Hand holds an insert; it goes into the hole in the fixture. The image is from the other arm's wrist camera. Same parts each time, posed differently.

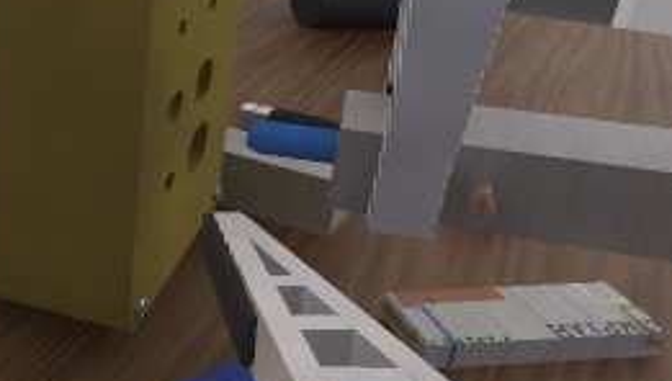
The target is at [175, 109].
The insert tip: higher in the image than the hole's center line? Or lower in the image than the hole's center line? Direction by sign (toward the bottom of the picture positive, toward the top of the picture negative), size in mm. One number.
2.8

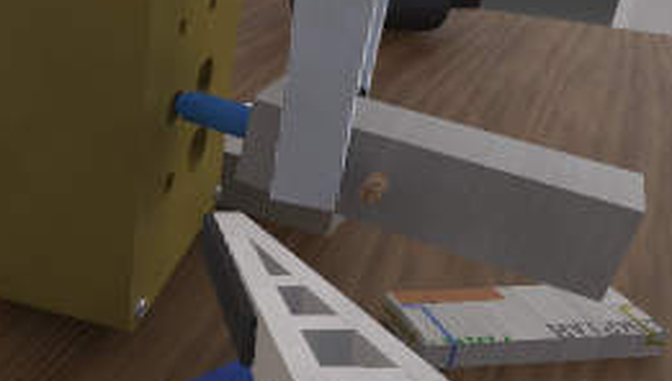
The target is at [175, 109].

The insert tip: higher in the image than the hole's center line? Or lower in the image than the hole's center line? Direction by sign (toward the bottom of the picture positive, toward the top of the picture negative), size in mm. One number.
-1.7

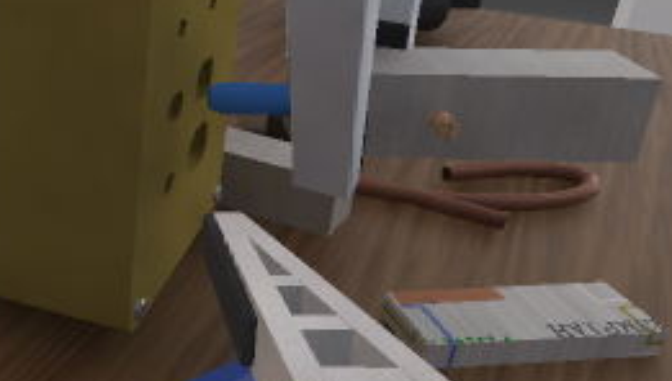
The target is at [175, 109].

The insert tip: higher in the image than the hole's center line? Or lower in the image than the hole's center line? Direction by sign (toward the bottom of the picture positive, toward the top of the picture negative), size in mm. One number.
-3.7

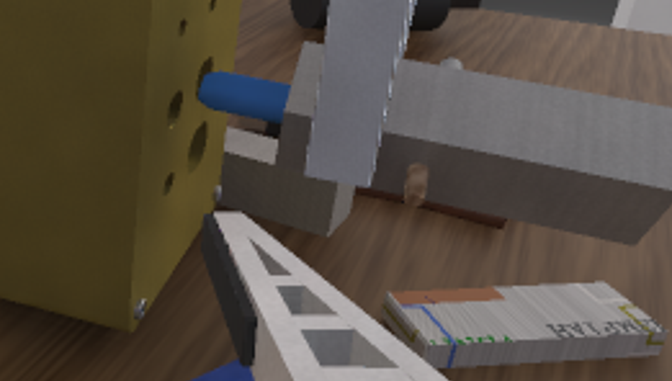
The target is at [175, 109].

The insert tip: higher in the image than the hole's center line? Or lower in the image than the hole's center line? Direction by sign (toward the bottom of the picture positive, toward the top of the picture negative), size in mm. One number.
-5.7
